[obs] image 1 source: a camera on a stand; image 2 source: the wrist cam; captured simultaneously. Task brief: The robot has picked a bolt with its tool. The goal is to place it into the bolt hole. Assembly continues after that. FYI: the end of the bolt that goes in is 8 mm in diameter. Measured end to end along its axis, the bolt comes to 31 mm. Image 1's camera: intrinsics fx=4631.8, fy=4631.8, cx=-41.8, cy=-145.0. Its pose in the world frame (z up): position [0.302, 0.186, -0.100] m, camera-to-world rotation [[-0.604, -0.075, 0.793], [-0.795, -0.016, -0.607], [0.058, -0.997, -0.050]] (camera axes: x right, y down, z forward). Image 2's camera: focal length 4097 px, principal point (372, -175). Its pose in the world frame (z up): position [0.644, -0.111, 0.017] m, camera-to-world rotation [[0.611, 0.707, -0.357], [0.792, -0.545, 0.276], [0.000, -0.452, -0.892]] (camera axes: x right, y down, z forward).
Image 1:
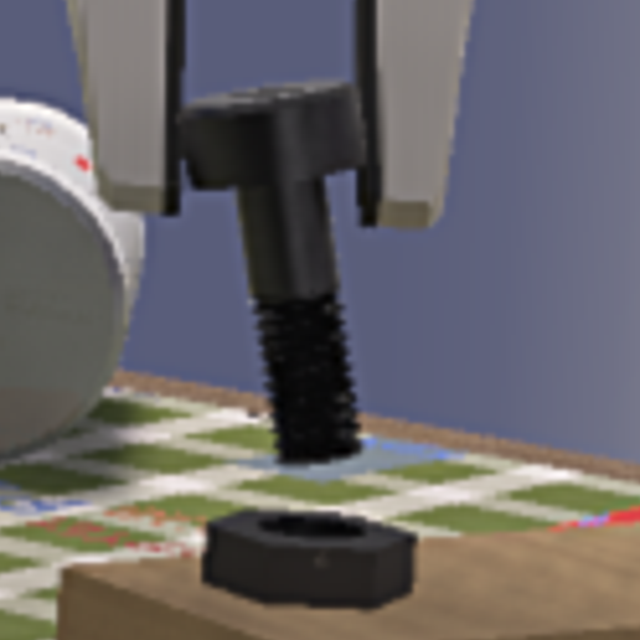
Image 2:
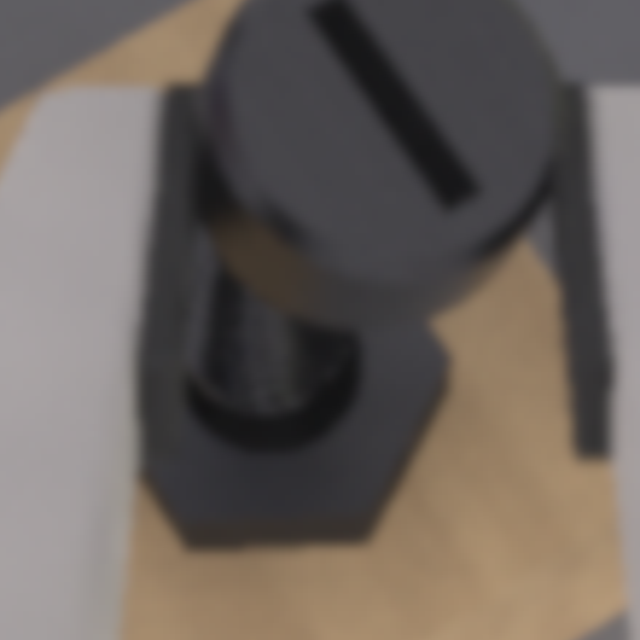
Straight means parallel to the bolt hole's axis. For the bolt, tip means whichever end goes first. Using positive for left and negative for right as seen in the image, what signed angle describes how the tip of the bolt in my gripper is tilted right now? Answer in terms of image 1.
-11.8°
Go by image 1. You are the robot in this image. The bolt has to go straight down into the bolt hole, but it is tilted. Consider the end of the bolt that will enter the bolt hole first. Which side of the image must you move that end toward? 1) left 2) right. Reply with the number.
1
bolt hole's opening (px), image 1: (311, 528)
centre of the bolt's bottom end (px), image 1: (319, 457)
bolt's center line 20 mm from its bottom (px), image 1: (285, 222)
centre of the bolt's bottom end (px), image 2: (257, 336)
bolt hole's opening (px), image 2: (269, 364)
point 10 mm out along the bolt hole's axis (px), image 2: (265, 292)
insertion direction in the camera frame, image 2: [0.00, 0.45, 0.89]
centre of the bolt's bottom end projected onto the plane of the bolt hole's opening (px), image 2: (260, 377)
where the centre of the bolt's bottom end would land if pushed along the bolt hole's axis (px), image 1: (315, 526)
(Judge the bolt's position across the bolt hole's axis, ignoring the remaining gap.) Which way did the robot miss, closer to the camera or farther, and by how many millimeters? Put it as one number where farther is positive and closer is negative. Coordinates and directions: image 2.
-0.6 mm
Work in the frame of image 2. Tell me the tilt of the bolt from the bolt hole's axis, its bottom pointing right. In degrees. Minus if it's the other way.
-11.6
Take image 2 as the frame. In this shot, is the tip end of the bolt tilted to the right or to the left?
It's tilted to the left.
